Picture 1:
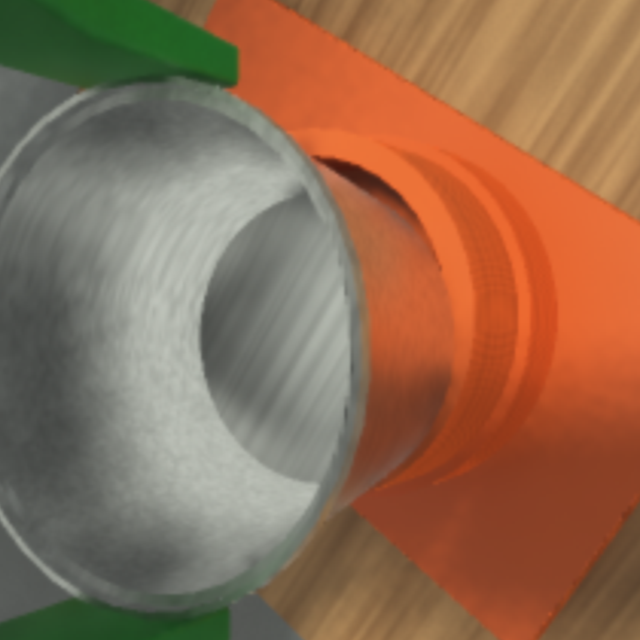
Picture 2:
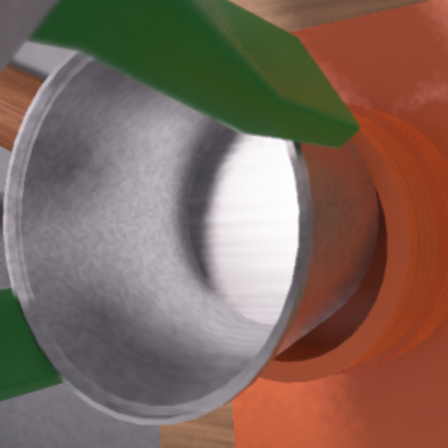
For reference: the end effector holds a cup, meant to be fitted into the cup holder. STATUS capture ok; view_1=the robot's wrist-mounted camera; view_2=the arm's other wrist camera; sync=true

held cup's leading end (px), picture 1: x=316, y=338
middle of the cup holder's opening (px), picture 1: x=301, y=315
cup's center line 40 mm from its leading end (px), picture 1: x=141, y=345
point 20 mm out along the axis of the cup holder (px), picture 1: x=224, y=315
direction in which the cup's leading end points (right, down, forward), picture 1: [0.52, 0.01, 0.85]
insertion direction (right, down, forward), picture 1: [0.52, 0.01, 0.85]
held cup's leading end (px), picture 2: x=275, y=216
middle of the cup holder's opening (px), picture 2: x=276, y=241
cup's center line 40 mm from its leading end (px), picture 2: x=143, y=221
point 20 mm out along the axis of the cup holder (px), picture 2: x=219, y=245
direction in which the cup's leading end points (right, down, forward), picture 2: [0.52, 0.01, 0.85]
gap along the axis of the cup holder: 1 mm
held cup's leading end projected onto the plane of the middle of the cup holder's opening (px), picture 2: x=278, y=216
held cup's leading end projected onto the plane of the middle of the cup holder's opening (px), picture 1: x=321, y=338
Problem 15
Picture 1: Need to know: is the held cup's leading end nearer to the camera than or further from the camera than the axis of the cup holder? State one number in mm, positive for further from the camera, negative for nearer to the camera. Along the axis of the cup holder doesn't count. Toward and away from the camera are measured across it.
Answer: -4
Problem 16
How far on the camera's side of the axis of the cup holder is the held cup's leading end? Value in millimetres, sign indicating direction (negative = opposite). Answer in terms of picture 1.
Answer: 4
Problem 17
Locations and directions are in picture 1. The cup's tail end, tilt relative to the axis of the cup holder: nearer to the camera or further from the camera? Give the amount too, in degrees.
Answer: 0 degrees
